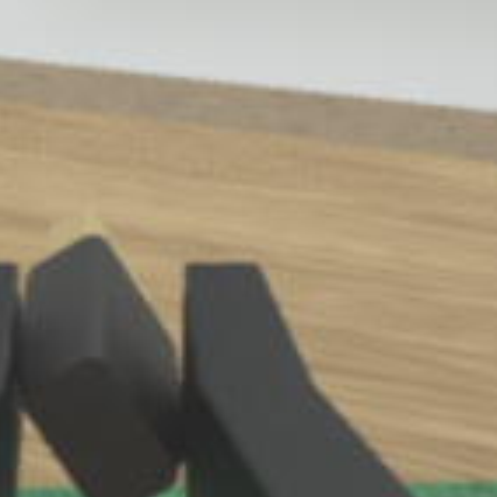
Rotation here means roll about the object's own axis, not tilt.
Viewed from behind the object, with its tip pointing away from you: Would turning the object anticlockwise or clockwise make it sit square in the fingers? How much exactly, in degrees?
Clockwise, 31.7 degrees
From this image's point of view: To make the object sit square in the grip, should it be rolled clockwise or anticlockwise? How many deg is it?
Clockwise, 31.7 degrees
